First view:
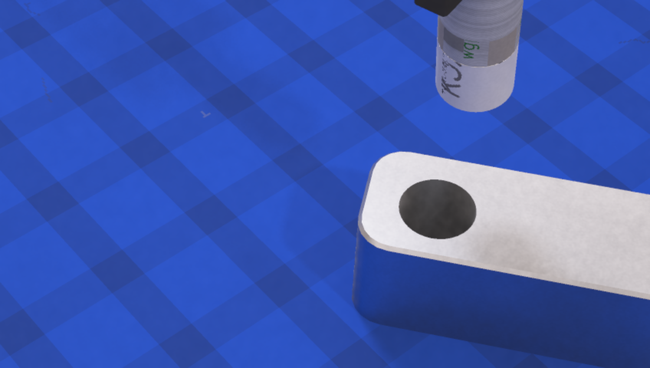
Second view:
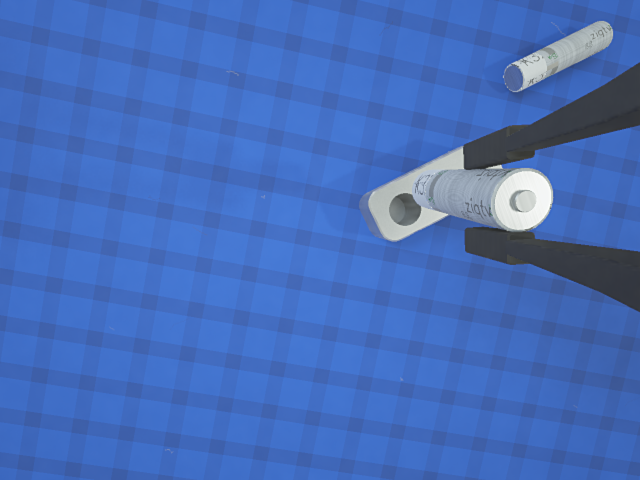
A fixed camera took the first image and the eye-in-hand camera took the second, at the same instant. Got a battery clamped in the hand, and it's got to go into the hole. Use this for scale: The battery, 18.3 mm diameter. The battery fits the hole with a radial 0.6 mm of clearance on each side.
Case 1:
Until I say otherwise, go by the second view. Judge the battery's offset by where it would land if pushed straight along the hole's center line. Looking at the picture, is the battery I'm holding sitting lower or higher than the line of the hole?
higher

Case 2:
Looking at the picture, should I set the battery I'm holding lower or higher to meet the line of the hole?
lower

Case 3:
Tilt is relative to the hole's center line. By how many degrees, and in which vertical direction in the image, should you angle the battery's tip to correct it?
7.6° down

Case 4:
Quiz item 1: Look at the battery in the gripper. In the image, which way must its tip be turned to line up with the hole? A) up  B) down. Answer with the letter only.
B
